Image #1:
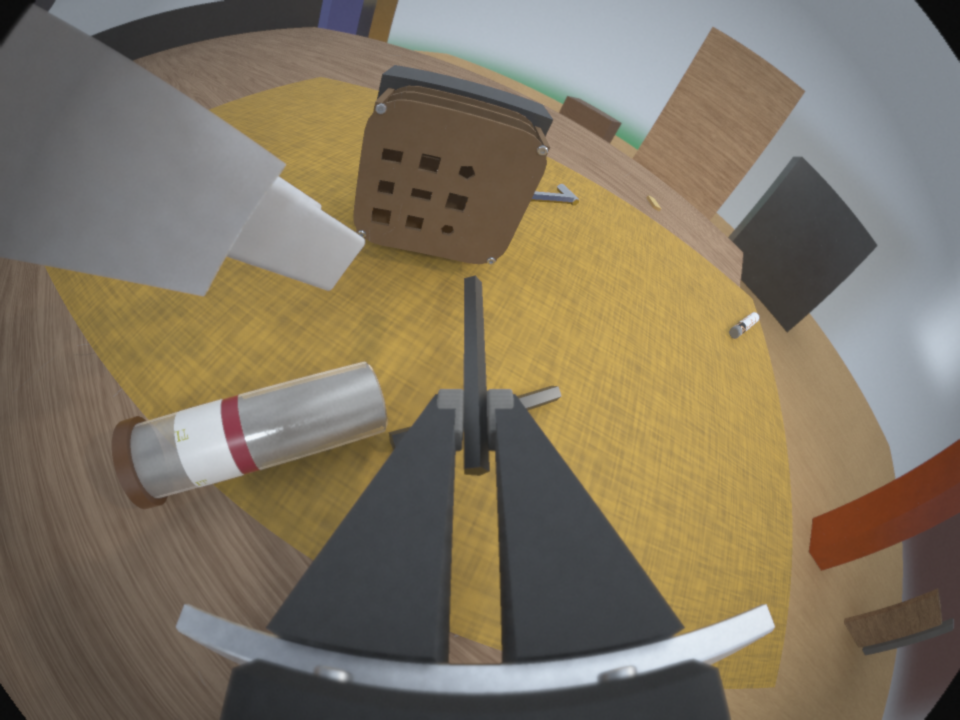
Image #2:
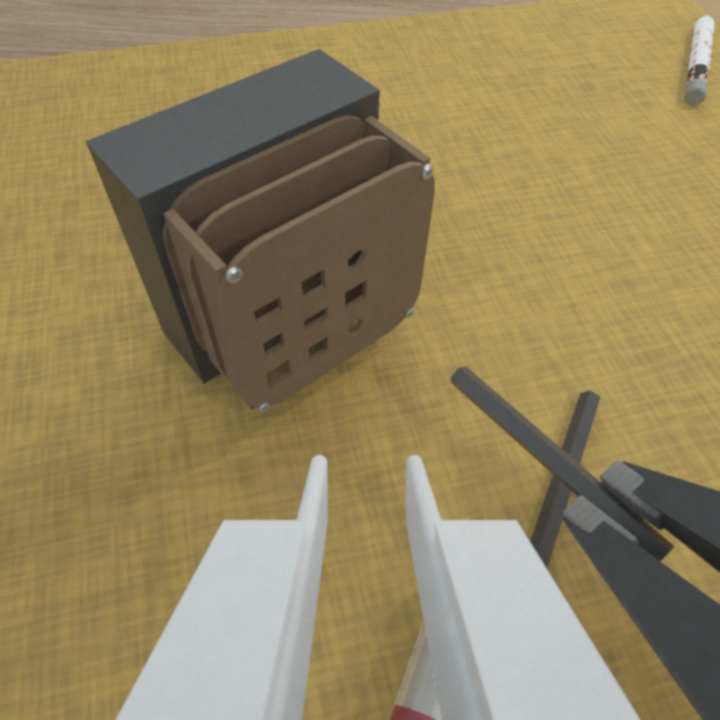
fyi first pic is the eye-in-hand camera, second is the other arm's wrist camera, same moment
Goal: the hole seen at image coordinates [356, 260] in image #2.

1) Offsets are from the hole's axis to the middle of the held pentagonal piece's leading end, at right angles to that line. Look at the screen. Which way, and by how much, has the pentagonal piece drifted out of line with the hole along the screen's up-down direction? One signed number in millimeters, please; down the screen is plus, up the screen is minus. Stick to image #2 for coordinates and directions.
+5 mm
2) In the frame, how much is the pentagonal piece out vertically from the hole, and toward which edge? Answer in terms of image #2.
5 mm, toward the bottom edge
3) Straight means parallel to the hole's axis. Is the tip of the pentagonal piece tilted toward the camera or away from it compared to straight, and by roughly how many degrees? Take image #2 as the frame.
Away from the camera, 2.6°
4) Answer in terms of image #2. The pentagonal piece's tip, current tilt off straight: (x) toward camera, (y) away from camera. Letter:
y
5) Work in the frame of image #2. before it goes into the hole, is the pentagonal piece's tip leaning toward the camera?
no
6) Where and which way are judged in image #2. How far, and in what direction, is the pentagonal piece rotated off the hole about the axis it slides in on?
17.4 degrees counterclockwise
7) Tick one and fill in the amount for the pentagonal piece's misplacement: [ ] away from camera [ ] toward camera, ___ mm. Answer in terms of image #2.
Away from camera, 30 mm
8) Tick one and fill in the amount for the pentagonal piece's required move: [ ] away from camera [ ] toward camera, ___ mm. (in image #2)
Toward camera, 30 mm
